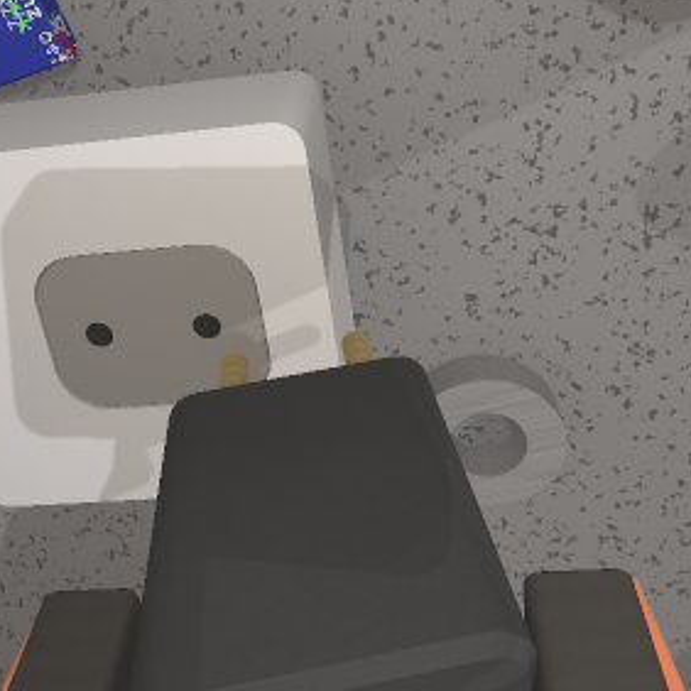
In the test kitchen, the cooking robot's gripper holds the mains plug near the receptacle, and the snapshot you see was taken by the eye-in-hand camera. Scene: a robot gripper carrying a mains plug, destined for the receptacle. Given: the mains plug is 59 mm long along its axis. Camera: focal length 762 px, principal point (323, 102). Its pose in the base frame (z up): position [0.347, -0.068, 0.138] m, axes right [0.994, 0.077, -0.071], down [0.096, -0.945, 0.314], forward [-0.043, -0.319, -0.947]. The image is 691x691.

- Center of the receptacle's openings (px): (152, 330)
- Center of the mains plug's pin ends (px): (294, 352)
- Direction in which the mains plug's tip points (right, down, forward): [-0.10, -0.24, 0.97]
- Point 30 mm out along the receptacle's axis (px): (88, 465)
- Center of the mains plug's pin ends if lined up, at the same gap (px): (137, 362)
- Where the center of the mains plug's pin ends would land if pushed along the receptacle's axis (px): (300, 320)

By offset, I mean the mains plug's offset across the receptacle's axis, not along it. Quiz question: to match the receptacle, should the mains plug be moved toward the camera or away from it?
Away from it

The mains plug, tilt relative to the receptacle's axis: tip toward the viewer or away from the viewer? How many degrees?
Away, 7 degrees

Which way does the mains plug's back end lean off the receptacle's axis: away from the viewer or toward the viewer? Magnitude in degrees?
Toward, 7 degrees

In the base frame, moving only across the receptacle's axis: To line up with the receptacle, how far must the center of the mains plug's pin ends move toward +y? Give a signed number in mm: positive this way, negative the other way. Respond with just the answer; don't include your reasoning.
-5

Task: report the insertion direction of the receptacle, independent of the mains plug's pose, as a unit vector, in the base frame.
[0.00, 0.00, -1.00]

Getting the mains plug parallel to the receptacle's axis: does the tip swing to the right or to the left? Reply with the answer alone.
Right

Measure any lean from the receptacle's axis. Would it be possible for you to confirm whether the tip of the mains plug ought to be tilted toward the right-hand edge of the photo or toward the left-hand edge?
It ought to be tilted toward the right-hand edge.

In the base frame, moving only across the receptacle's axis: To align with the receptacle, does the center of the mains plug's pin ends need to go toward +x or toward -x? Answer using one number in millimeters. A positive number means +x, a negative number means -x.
-25
